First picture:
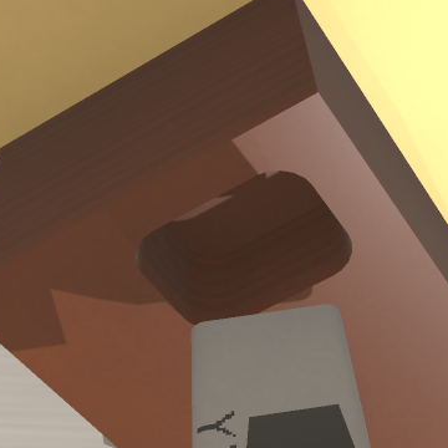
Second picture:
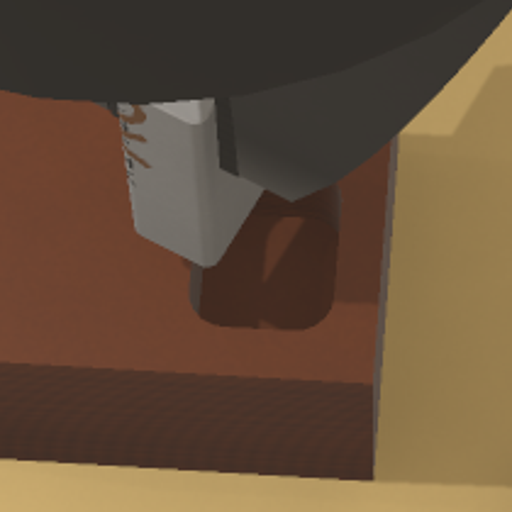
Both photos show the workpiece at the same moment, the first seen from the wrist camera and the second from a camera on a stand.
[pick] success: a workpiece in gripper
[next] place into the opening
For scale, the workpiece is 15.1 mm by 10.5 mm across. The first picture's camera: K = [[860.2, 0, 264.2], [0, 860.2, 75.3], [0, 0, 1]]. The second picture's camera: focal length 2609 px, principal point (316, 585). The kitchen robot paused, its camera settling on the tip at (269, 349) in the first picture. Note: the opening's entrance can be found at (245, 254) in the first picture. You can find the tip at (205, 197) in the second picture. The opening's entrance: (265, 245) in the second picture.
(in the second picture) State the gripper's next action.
Twist the workpiece 25° anticlockwise, as seen from its rear end. Shift the workpiece 6 mm to the right and 3 mm nearer to the camera. Then guide it straight in.

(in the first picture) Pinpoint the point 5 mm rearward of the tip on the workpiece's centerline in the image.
(274, 387)

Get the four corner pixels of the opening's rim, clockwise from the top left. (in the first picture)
(119, 249), (291, 156), (366, 259), (204, 340)

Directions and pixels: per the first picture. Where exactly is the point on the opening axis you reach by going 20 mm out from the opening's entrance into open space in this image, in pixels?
(258, 410)

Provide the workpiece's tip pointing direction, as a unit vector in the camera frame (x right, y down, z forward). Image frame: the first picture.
[-0.08, -0.46, 0.88]

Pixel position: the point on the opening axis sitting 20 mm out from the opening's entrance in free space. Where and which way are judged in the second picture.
(257, 154)

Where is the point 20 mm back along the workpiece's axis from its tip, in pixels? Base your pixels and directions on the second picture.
(197, 105)

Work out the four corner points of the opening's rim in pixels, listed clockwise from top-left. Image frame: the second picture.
(202, 160), (344, 167), (331, 333), (185, 324)

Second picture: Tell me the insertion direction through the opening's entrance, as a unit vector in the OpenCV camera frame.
[0.02, 0.36, 0.93]

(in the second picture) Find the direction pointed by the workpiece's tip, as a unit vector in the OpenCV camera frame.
[0.00, 0.33, 0.94]

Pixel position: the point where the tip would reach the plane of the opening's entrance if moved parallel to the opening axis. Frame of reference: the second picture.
(209, 230)

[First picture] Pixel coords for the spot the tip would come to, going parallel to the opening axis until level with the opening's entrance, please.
(264, 297)

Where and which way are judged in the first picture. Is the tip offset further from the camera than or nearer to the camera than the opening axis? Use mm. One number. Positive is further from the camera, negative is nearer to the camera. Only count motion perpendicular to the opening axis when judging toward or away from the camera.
6

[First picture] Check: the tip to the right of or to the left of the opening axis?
right

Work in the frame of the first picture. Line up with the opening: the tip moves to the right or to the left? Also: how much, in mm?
left, 2 mm
